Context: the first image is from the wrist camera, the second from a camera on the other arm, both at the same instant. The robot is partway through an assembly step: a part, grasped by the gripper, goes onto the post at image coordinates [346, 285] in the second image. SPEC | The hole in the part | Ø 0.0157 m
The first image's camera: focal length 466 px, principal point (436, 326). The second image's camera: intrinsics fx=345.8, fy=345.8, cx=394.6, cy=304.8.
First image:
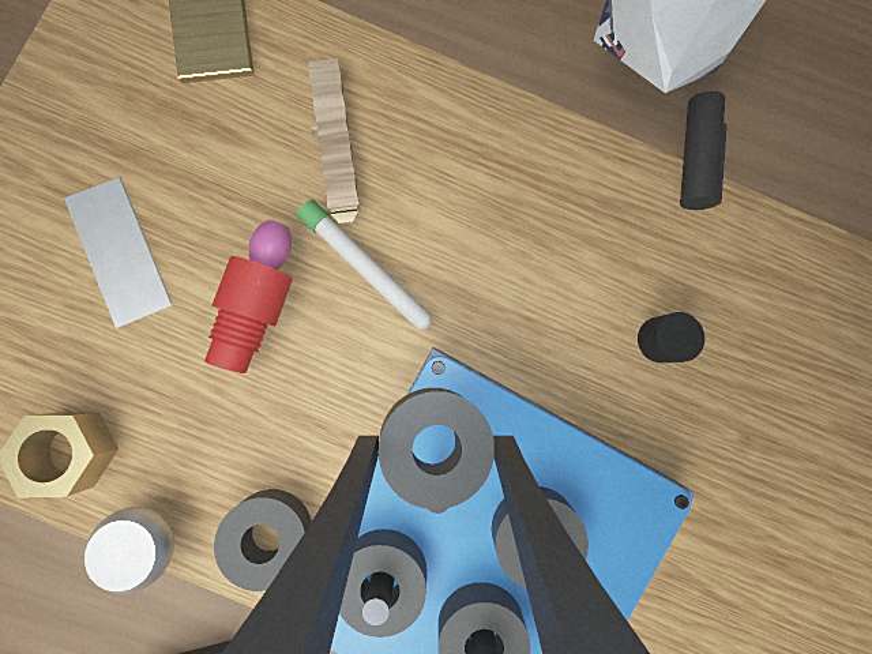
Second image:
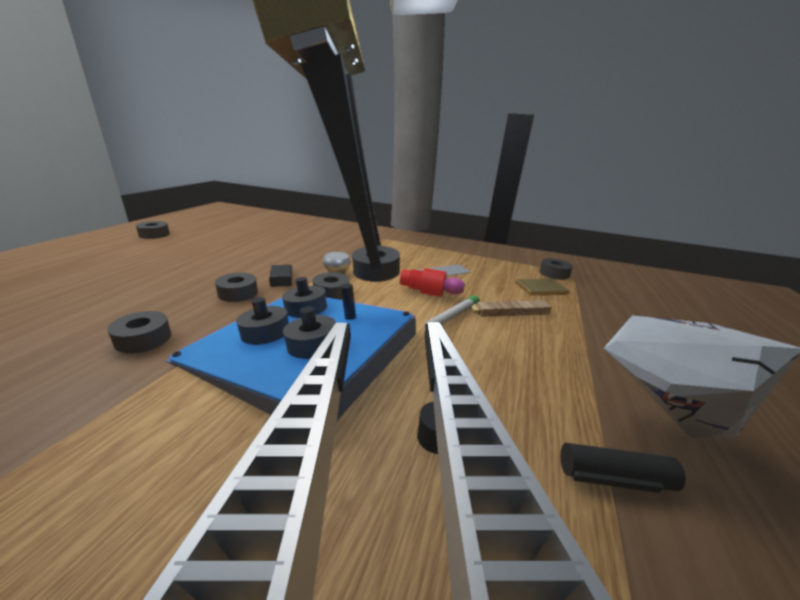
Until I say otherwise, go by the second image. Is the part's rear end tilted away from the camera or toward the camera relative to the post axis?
toward
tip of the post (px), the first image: (437, 500)
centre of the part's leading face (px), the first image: (432, 440)
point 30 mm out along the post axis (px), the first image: (438, 538)
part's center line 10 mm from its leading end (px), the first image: (435, 446)
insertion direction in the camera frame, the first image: [0.00, -0.01, 1.00]
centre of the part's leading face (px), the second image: (376, 271)
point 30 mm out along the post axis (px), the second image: (342, 248)
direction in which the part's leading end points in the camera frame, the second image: [0.00, 0.87, 0.50]
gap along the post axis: 9.5 mm
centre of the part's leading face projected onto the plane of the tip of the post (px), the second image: (377, 283)
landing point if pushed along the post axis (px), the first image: (433, 434)
